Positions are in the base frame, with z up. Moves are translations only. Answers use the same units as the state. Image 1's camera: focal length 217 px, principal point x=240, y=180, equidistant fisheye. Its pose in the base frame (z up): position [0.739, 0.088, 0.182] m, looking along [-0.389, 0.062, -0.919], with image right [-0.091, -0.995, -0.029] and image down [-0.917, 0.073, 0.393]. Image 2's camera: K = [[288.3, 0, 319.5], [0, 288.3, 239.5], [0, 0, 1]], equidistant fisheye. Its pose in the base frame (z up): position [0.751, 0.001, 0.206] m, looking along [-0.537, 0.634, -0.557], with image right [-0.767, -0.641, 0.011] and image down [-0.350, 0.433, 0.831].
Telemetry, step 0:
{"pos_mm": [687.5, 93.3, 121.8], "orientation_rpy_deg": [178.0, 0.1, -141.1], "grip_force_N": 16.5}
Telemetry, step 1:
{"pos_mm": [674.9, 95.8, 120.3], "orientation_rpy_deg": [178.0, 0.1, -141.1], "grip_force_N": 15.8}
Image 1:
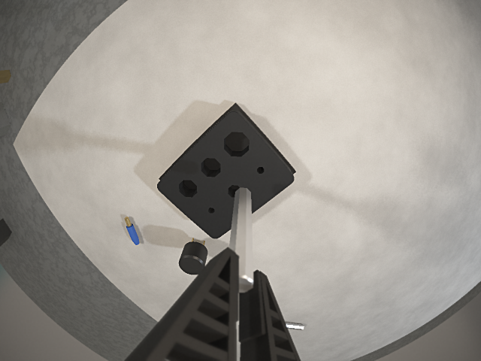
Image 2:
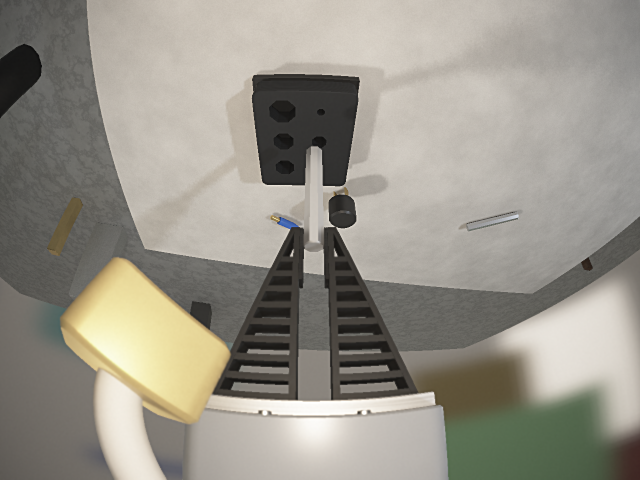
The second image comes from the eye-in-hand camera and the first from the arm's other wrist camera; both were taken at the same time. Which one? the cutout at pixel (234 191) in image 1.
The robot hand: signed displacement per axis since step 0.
[-12.6, 2.5, -1.5]

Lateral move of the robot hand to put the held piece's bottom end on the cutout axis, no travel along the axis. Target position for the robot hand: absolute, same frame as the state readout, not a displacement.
[663.3, 104.1, 120.3]
